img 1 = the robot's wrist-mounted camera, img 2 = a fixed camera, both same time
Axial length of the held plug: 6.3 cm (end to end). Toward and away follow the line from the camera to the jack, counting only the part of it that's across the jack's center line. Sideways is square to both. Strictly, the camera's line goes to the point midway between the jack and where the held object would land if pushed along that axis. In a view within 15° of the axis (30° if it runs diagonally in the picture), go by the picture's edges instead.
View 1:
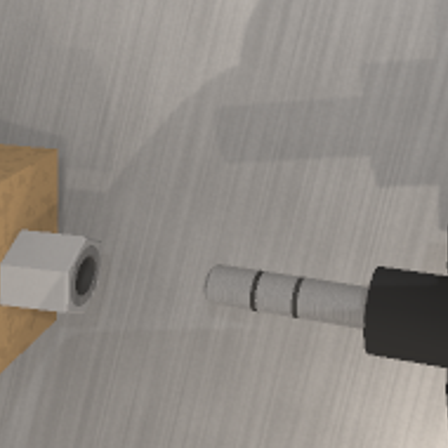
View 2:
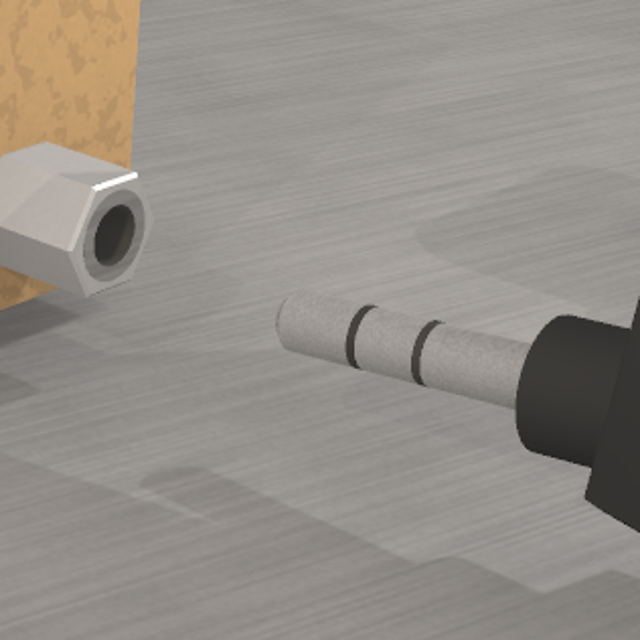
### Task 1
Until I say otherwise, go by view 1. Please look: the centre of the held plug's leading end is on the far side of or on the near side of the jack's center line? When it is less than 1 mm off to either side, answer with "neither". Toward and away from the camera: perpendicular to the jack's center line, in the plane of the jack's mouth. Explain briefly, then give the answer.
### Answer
View 1: leading end at [210, 282], jack at [85, 275]
View 2: leading end at [289, 317], jack at [114, 235]
Let g be the gap along the axis, d the offset away from view 1's camera, and s the offset downward in view 1
s ≈ -1.1 mm
In view 1 it looks 21.1 mm out along the axis: 0.89 g + 0.45 d = 21.1
In view 2 it looks 1.9 mm across the axis (down is positive): 1.0 d - 0.05 s = 1.9
Solving: g = 22.8 mm, d = 1.8 mm
Final answer: Far side
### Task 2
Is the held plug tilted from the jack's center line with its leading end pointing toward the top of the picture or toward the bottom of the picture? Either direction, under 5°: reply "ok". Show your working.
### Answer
Leading end at [210, 282]
30 mm back along its center line: [374, 309]
If it were straight, that would be at [377, 302]
The difference has a component of 7.3 px toward the bottom of the picture
At about 6.71 px/mm, that's 7.3 / 6.71 = 1.1 mm
Its rear end leans asin(1.1 / 30) = 2° that way, so its leading end points toward the top of the picture
Final answer: ok
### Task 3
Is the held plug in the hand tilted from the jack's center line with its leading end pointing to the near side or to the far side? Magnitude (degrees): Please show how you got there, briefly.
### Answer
If it were straight, the held plug would be seen about 71° from end-on
It's seen about 67° from end-on
Its rear end leans 71 - 67 = 4° to the near side, so its leading end points to the far side
Final answer: Far side, 4°
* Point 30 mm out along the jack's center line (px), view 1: [245, 294]
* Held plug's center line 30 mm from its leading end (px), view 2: [552, 384]
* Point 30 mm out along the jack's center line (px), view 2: [350, 319]
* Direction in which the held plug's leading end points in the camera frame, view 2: [-0.80, -0.25, 0.55]
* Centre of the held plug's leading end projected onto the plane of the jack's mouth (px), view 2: [113, 254]
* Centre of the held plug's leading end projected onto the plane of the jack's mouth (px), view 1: [91, 269]
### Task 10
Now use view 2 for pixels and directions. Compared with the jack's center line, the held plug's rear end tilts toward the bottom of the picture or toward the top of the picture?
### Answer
Up
